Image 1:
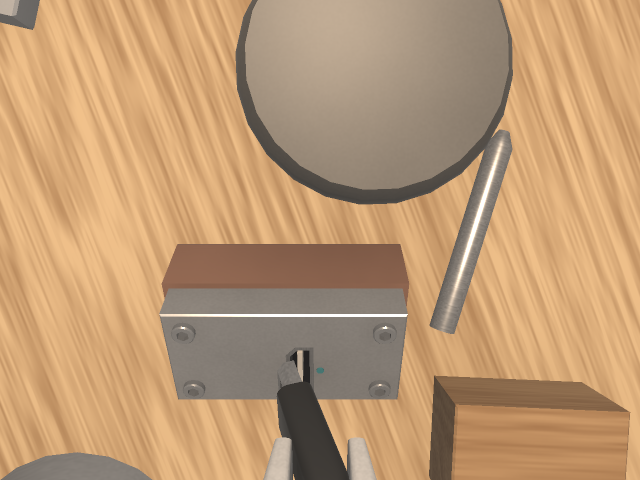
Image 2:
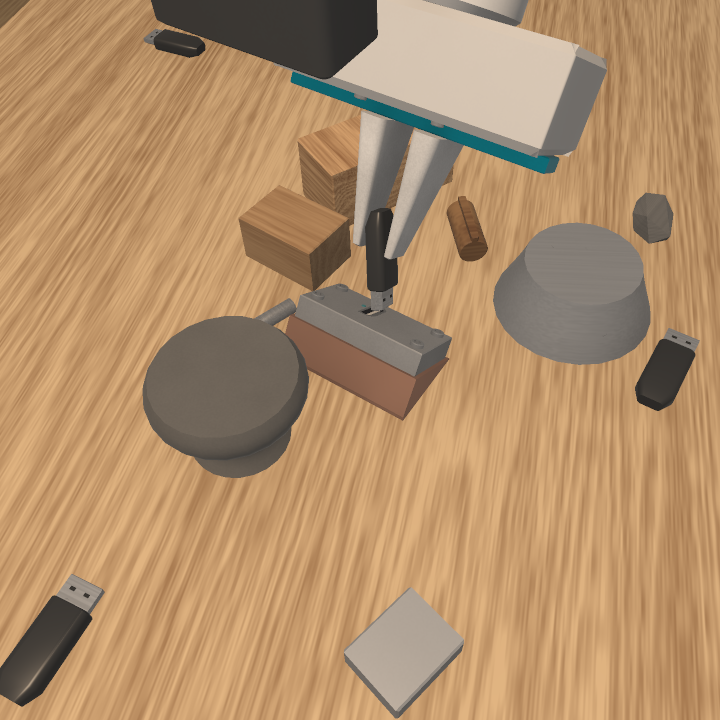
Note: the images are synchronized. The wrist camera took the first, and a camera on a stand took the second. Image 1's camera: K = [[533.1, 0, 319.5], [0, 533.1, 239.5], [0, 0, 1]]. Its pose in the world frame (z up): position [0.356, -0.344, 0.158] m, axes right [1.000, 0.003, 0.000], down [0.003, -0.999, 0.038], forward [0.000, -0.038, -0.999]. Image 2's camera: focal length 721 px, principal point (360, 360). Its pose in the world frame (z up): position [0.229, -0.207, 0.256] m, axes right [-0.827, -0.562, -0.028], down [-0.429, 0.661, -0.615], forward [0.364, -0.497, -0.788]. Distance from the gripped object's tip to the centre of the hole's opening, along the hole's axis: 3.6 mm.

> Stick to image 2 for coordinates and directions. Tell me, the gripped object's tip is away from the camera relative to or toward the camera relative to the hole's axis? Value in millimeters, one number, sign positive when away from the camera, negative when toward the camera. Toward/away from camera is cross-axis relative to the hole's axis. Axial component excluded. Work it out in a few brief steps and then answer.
Image 2: tip at (383, 306), hole at (373, 311)
Image 1: tip at (286, 382), hole at (300, 370)
Let g be the gap along the axis, d the offset away from image 2's camera, and s the offset to the right in image 2
s ≈ 3.5 mm
In image 2 it looks 3.1 mm out along the axis: 0.94 g + 0.35 d = 3.1
In image 1 it looks -3.5 mm across the axis (right is positive): 0.44 d - 0.9 s = -3.5
Solving: g = 3.6 mm, d = -0.8 mm
Answer: -0.8
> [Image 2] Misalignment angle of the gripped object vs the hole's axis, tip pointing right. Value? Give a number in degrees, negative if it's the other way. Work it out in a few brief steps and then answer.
Tip at (383, 306)
30 mm back along its center line: (381, 239)
If it were straight, that would be at (403, 243)
The difference has a component of 21.8 px left
At about 2.34 px/mm, that's 21.8 / 2.34 = 9.3 mm
Its rear end leans asin(9.3 / 30) = 18° that way, so its tip points right
Answer: +18
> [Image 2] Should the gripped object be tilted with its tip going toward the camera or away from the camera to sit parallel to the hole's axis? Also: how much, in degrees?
Away, 1°
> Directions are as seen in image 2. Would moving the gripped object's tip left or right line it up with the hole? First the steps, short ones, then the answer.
Tip at (383, 306), hole at (373, 311)
Gap along the axis ≈ 3.6 mm
Pushed straight in, it lands at (381, 313)
Its miss has a component of 7.9 px right
Scale that way ≈ 2.24 px/mm
Offset = 7.9 / 2.24 = 3.5 mm
Answer: Left
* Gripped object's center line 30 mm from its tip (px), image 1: (319, 474)
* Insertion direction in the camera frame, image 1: [0.00, -0.55, 0.83]
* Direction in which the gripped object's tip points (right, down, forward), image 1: [-0.29, -0.44, 0.85]
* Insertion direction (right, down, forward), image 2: [-0.27, 0.87, 0.41]
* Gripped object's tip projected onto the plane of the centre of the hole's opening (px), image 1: (286, 371)
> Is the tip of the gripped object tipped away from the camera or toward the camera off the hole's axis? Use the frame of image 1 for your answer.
Away
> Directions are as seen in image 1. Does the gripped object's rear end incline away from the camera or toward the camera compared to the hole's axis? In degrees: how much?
Toward, 8°
